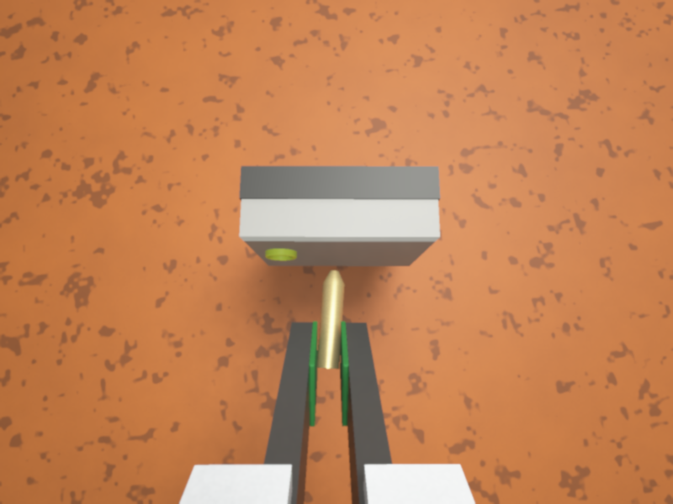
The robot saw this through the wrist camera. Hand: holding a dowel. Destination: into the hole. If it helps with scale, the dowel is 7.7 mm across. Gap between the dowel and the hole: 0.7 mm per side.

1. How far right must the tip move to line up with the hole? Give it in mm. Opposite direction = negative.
-20.5

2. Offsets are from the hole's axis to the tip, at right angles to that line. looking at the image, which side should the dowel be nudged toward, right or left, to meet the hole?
left

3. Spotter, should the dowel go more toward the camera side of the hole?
No

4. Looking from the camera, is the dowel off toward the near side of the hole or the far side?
Near side

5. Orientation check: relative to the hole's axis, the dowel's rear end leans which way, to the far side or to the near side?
Near side

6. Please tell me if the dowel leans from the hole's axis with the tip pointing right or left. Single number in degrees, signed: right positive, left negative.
4

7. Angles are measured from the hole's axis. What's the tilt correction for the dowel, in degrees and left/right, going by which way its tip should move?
4° left

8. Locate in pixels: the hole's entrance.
[281, 258]

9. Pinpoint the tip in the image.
[334, 271]

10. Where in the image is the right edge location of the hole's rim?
[292, 258]

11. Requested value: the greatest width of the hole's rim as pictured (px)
23

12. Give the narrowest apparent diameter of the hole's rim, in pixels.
4

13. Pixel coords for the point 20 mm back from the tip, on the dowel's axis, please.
[330, 327]

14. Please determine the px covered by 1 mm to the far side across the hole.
0.5

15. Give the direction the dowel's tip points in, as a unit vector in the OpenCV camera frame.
[0.07, -0.95, 0.29]
